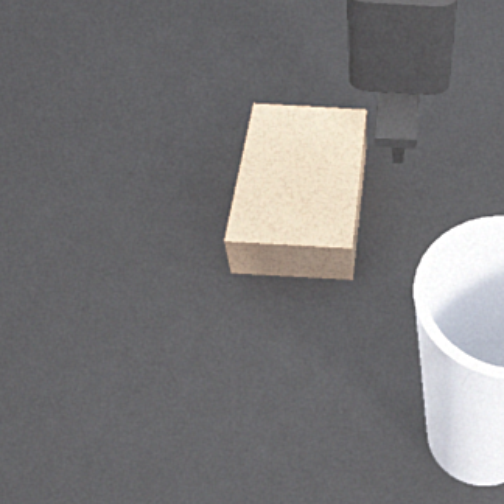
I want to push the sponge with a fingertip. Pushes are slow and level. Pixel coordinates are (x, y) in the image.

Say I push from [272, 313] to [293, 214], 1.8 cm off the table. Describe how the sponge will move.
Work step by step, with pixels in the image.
In the image, it goes mostly up.
The center of mass is at [301, 188]. Projected to the push's height, it's at [300, 182].
The push's line passes through the center of mass.
Pushing up, through the center of mass, slides it with almost no turn.
Answer: It slides along with almost no turn.
